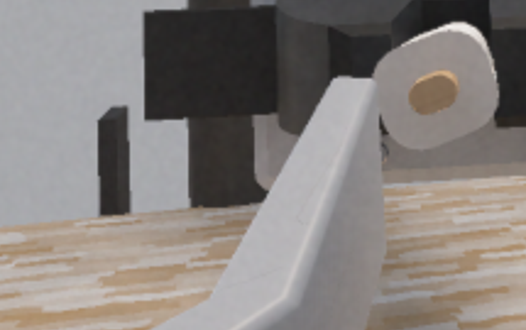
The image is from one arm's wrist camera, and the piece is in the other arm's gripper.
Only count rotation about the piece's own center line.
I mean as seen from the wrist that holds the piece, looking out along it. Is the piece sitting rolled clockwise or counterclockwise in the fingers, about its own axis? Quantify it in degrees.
Clockwise, 19°
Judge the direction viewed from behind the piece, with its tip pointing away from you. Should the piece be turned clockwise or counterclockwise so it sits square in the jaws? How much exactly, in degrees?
Counterclockwise, 19°
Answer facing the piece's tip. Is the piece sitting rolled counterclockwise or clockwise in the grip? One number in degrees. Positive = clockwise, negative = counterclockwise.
-19
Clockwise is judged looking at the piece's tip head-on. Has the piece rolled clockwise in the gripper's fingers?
No
